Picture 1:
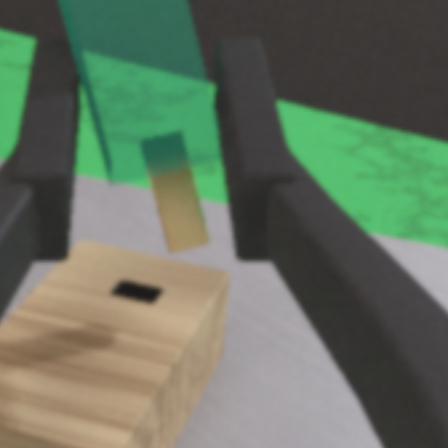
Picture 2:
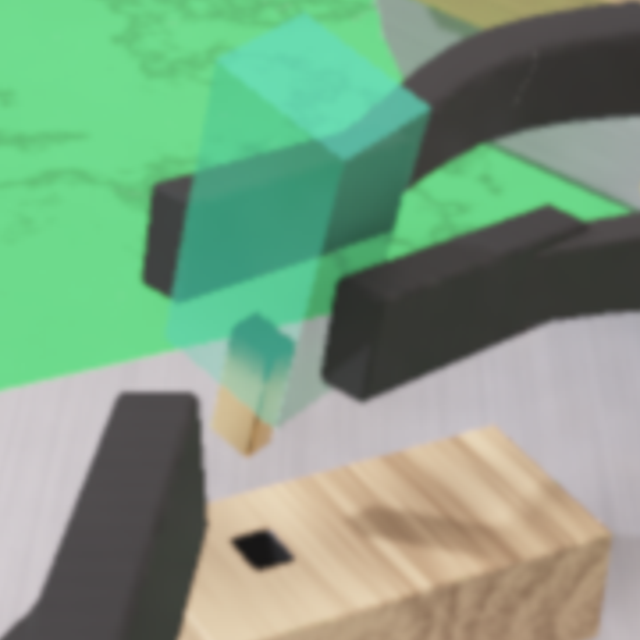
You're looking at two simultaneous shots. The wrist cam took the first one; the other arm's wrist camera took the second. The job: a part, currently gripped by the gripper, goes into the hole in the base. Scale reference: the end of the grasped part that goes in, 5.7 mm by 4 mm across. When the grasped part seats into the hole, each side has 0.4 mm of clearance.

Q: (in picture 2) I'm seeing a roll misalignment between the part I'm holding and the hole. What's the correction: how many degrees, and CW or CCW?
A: 21° CW
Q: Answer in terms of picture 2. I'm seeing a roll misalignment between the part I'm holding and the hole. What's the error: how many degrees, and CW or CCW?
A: 21° CCW
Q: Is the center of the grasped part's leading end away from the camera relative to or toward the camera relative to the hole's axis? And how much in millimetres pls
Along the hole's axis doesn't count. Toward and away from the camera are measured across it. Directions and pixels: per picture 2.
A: away, 7.0 mm
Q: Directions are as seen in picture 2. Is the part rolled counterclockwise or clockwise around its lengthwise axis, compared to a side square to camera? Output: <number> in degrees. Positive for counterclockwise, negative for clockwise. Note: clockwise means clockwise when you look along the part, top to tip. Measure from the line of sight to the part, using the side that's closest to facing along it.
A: -34
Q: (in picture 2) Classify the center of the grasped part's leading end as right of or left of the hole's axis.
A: left
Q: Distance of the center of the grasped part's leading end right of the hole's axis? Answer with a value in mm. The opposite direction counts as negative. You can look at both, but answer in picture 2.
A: -2.4
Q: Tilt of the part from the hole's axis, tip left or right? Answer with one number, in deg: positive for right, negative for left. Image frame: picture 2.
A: -8
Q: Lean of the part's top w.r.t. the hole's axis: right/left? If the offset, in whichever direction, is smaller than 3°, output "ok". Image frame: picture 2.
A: right
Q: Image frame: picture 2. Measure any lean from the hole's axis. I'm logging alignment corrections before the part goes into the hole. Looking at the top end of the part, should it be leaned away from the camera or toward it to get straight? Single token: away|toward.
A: away
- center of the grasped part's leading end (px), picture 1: x=189, y=244
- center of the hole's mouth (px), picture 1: x=136, y=291
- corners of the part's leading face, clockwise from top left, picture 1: x=168, y=243, x=209, y=234, x=210, y=244, x=168, y=254
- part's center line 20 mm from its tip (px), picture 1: x=152, y=103
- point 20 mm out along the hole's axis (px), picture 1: x=144, y=160
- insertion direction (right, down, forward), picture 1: [-0.05, 0.94, 0.34]
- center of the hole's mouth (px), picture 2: x=262, y=549
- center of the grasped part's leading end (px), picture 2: x=240, y=434
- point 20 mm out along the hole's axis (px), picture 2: x=265, y=384
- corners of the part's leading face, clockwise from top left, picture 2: x=207, y=427, x=234, y=409, x=273, y=442, x=247, y=460
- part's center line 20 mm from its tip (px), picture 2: x=272, y=302
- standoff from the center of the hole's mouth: 9.6 mm
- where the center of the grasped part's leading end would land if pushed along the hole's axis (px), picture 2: x=239, y=510
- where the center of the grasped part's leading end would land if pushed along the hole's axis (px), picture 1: x=184, y=306
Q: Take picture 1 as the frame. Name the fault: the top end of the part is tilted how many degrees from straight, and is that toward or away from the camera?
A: 6 degrees away from the camera
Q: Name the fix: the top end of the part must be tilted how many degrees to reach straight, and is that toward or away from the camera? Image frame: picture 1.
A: 6 degrees toward the camera
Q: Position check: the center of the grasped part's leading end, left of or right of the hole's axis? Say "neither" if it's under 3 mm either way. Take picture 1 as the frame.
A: right
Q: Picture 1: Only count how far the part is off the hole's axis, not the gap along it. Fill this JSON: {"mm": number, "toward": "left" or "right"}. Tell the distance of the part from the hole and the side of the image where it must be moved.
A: {"mm": 6.7, "toward": "left"}
